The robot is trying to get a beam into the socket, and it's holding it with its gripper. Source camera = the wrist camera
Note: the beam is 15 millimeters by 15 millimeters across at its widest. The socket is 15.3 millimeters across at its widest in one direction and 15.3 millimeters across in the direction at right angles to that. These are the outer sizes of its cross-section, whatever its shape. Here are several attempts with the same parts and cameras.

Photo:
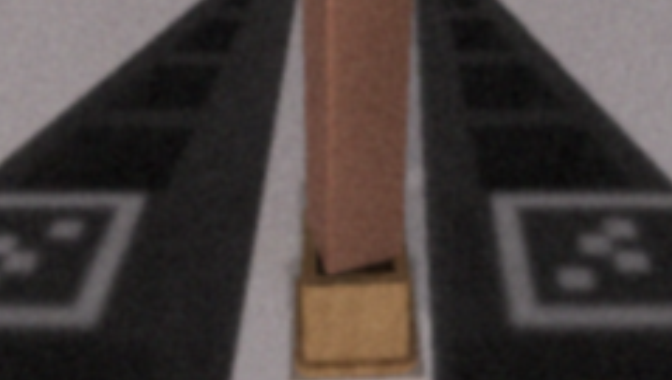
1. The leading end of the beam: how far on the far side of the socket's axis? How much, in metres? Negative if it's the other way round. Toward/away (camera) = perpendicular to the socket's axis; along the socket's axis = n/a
-0.002

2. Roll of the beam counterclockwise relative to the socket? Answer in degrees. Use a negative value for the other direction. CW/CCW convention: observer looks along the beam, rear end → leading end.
16.9

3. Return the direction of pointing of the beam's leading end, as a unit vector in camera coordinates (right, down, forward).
[-0.02, 0.86, 0.51]

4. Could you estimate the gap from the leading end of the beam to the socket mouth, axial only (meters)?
0.004

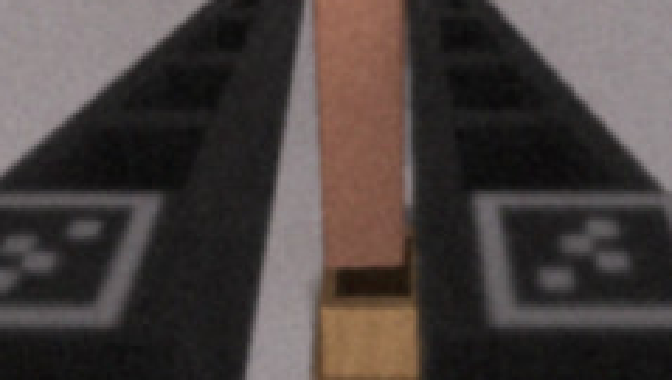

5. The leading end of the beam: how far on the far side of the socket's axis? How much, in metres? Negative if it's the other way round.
-0.004

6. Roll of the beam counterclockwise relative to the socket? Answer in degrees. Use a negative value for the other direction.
3.5

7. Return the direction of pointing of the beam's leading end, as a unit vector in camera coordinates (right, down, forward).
[0.00, 0.86, 0.51]

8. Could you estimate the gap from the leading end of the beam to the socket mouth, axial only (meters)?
0.013

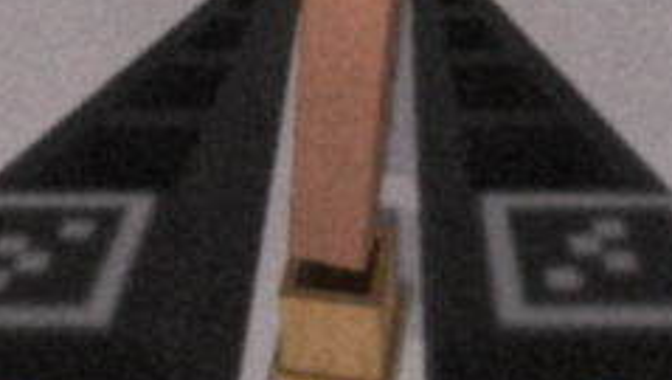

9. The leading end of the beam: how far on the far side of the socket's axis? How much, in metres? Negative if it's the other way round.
-0.003

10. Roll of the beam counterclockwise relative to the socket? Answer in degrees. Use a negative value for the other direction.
-2.2

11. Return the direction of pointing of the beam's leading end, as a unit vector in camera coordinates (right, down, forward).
[-0.09, 0.85, 0.52]

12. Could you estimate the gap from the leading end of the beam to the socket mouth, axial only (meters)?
0.011

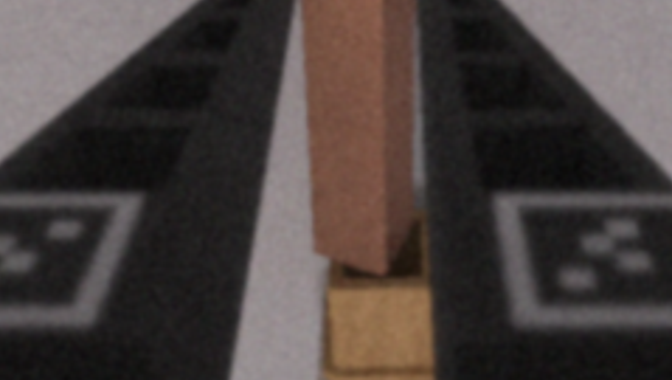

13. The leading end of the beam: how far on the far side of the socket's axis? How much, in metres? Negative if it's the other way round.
0.000

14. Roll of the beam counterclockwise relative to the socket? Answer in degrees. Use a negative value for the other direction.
-22.0

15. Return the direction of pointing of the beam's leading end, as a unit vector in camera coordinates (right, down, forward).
[0.00, 0.86, 0.51]

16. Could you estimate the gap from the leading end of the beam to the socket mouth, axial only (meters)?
0.003

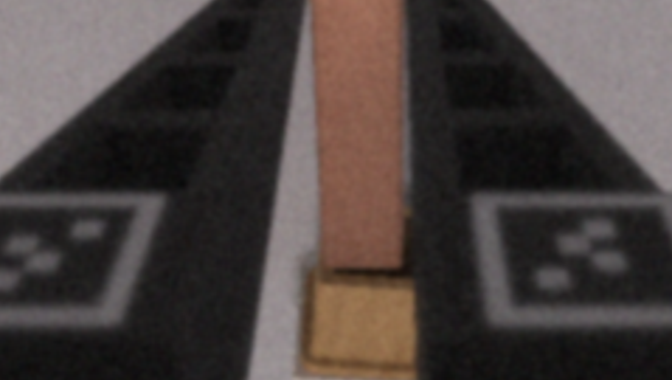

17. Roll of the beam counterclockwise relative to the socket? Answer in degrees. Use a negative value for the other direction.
-0.5

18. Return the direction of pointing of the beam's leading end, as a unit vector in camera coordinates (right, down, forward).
[0.00, 0.86, 0.51]

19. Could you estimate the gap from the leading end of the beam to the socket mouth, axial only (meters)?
0.002

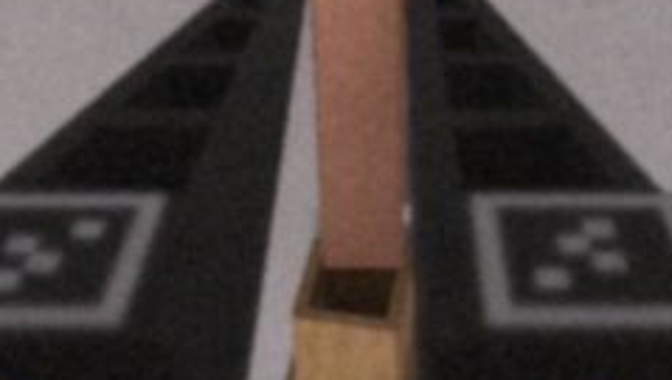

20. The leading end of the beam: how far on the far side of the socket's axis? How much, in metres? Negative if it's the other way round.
0.005

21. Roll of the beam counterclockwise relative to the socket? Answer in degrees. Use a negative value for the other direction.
10.0

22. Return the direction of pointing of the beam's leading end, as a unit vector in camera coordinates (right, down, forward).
[0.00, 0.86, 0.51]

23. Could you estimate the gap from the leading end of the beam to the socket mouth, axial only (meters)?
0.007

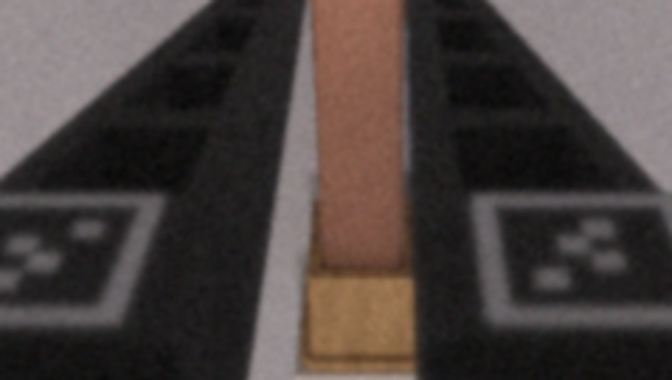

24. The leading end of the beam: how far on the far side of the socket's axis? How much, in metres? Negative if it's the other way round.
0.000

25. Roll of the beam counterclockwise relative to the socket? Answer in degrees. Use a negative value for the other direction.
0.0

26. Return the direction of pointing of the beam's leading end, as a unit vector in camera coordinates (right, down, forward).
[0.00, 0.86, 0.51]

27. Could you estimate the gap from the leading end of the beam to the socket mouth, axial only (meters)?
0.000

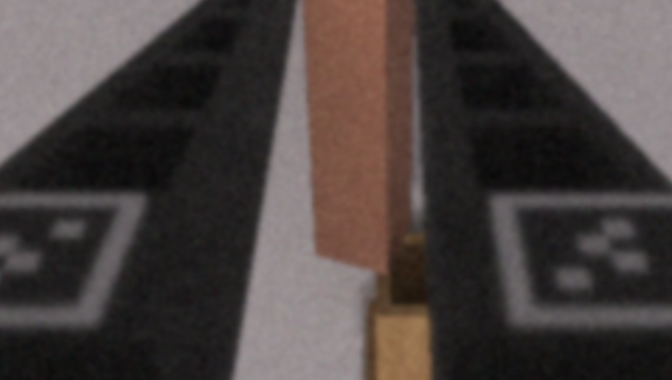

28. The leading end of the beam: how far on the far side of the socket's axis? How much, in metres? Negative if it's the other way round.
0.001

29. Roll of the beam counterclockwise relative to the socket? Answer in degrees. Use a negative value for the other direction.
-18.7

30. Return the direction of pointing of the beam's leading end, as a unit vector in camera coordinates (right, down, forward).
[0.00, 0.86, 0.51]

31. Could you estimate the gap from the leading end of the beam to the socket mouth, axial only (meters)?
0.010
